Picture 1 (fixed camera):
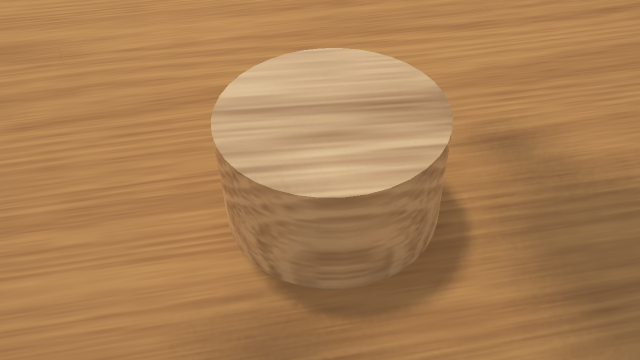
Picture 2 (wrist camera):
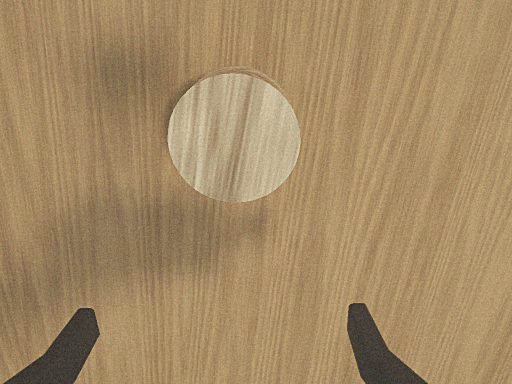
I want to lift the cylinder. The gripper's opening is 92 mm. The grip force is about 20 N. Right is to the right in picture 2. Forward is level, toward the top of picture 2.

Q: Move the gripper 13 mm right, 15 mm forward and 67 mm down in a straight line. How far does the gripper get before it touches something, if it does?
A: All the way
